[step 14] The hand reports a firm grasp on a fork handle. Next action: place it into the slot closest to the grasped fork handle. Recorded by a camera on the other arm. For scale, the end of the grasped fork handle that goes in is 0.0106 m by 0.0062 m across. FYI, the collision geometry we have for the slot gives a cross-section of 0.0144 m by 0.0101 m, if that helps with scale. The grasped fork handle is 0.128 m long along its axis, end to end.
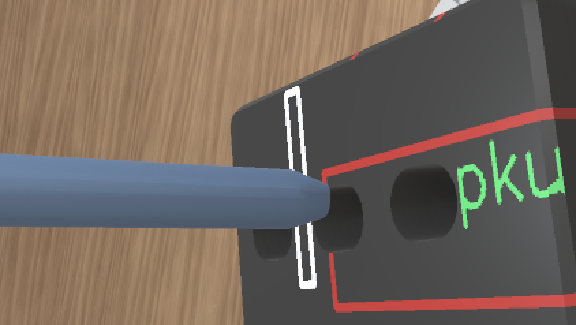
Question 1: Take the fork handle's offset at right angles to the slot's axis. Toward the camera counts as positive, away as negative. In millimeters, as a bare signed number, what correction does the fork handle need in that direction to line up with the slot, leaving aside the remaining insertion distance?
-5

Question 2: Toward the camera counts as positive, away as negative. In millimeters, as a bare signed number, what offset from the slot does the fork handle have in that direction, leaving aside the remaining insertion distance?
5

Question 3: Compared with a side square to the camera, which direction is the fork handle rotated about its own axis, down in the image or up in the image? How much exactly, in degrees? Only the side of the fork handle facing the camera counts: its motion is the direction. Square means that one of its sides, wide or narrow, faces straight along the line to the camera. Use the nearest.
up, 1°

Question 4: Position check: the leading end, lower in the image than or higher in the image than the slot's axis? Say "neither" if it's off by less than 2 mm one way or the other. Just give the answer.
neither

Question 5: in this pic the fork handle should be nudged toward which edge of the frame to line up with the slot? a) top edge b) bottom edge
b

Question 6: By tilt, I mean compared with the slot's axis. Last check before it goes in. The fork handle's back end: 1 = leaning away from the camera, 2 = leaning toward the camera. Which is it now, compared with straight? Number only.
1

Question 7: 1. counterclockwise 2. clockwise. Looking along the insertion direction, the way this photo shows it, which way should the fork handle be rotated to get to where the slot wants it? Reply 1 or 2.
1

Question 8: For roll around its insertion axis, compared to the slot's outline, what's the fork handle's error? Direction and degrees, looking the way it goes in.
Clockwise 6°

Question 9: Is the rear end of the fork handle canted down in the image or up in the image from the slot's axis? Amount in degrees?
up, 6°

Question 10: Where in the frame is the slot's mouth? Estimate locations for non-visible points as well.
(422, 202)

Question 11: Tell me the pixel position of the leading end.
(320, 200)

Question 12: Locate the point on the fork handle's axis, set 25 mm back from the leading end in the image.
(56, 192)

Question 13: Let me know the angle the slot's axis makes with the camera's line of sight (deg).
52°

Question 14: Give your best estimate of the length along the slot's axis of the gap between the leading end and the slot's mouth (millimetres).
18 mm

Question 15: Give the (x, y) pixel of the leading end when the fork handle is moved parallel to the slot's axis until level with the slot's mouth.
(446, 190)
